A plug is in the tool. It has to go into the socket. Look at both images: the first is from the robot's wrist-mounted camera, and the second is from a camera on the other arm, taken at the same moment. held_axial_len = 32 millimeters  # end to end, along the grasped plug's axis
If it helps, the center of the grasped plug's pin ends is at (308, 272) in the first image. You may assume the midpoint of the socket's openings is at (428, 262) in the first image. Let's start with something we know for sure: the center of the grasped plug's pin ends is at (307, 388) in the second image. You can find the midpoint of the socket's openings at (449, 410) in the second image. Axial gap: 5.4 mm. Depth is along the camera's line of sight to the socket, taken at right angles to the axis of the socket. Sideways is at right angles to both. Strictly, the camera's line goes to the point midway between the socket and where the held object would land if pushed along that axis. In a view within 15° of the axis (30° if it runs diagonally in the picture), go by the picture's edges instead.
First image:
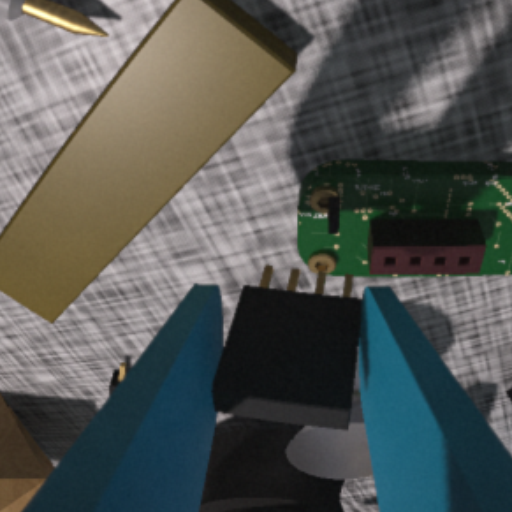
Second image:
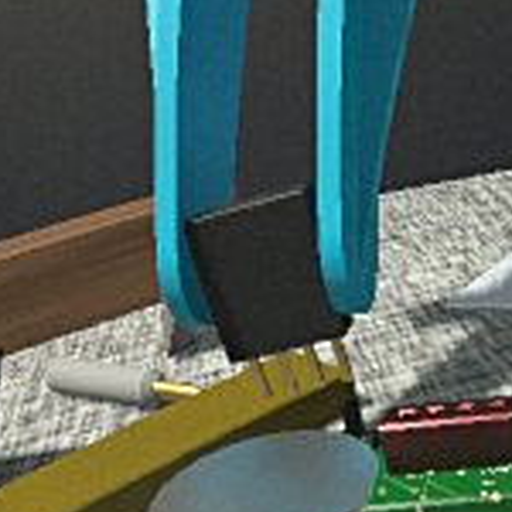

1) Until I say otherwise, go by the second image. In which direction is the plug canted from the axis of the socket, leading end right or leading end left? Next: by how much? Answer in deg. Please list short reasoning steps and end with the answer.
Leading end at (307, 388)
30 mm back along its center line: (249, 213)
If it were straight, that would be at (271, 209)
The difference has a component of 22.3 px left
At about 6.24 px/mm, that's 22.3 / 6.24 = 3.6 mm
Its tail end leans asin(3.6 / 30) = 7° that way, so its leading end points right
Answer: right, 7°

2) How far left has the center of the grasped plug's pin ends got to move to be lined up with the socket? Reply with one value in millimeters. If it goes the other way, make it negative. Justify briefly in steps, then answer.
Leading end at (307, 388), socket at (449, 410)
Gap along the axis ≈ 5.4 mm
Pushed straight in, it lands at (314, 418)
Its miss has a component of 133.9 px left
Scale that way ≈ 6.0 px/mm
Offset = 133.9 / 6.0 = 22.3 mm
Answer: -22.3
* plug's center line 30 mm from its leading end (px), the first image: (281, 402)
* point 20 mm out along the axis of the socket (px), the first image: (443, 337)
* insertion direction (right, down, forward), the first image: [0.04, -0.48, 0.88]
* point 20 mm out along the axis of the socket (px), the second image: (428, 291)
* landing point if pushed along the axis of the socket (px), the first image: (309, 253)
